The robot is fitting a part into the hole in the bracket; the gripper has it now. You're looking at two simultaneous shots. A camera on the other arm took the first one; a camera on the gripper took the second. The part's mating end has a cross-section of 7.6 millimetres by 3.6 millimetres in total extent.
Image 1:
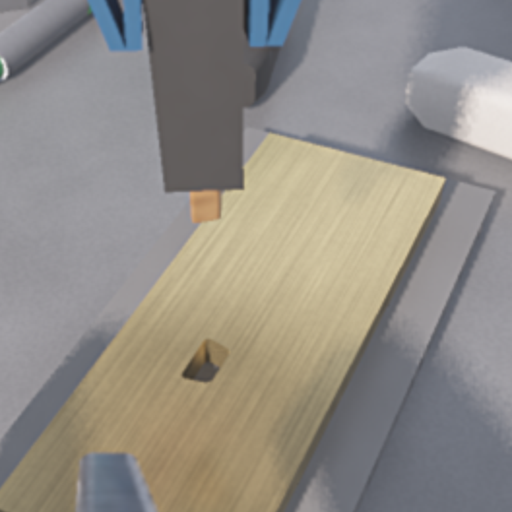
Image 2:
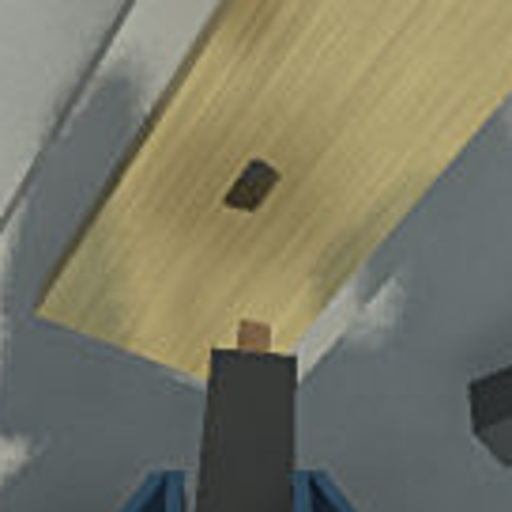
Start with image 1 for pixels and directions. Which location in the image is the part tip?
(207,204)

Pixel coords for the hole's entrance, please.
(206,361)

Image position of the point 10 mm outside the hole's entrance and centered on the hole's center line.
(206,313)

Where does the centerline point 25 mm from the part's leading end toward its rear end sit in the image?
(196,13)

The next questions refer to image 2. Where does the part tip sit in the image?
(253,342)

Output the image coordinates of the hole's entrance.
(252,187)

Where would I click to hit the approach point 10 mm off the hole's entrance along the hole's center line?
(251,243)

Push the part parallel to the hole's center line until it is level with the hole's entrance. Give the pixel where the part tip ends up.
(254,176)

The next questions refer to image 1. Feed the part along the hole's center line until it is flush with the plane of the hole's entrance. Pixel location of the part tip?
(208,352)

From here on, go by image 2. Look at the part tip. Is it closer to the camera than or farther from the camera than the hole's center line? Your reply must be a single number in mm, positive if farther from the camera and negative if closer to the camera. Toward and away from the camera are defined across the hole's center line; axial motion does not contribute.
-2

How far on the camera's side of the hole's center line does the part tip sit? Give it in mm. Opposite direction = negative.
+2

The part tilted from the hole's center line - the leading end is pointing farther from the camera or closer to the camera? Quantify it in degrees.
0 deg

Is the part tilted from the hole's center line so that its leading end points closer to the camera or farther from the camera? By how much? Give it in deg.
0 deg

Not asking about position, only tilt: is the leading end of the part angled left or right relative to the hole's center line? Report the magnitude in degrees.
right, 2 deg

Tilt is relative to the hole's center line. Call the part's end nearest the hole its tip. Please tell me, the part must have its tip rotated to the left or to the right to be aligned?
To the left.

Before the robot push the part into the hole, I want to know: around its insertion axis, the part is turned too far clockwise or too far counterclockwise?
Too far counterclockwise

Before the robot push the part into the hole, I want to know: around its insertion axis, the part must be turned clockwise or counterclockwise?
Clockwise
